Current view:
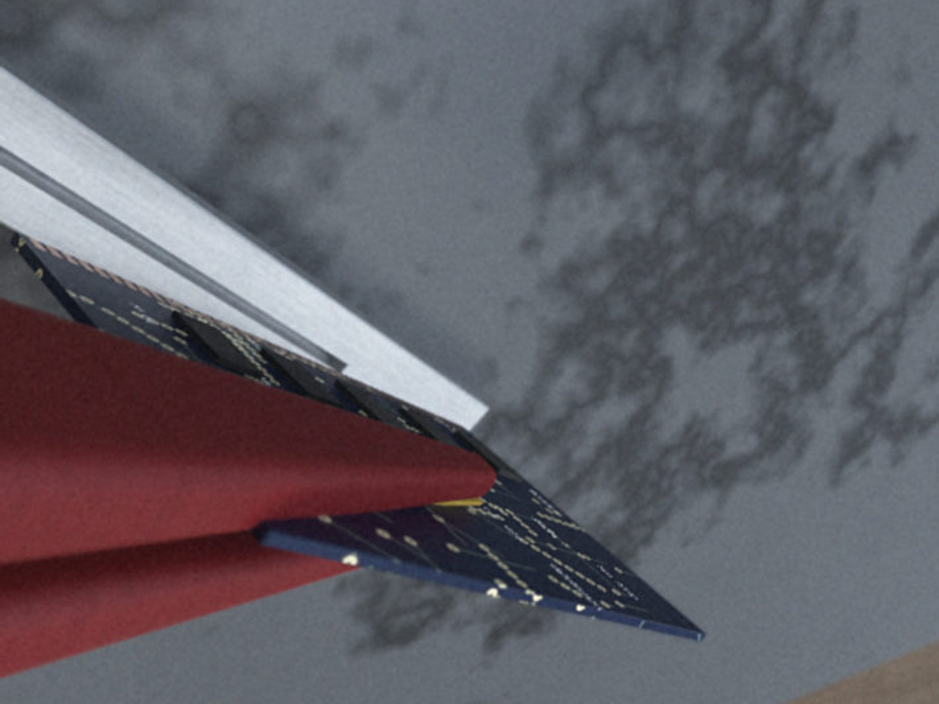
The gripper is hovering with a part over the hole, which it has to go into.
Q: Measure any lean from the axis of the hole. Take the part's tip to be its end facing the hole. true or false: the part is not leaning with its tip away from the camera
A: false
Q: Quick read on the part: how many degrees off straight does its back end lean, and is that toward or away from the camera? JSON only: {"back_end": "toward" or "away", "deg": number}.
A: {"back_end": "toward", "deg": 2}
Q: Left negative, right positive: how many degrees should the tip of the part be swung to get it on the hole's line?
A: 6°
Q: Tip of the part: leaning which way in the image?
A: Left
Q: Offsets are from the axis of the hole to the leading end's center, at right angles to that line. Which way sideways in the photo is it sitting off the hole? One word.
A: right
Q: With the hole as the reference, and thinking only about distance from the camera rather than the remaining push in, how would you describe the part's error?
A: Closer to the camera than the target
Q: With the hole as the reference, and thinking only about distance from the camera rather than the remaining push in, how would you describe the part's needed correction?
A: Further from the camera
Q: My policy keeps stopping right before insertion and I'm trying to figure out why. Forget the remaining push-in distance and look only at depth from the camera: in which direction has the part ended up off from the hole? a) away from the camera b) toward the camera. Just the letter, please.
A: b
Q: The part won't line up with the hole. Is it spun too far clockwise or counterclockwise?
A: It's spun 7° too far counterclockwise.
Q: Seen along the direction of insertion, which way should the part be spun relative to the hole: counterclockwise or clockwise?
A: It should be spun clockwise.
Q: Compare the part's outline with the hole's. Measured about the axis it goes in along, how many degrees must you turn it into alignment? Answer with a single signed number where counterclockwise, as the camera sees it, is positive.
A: -7 degrees
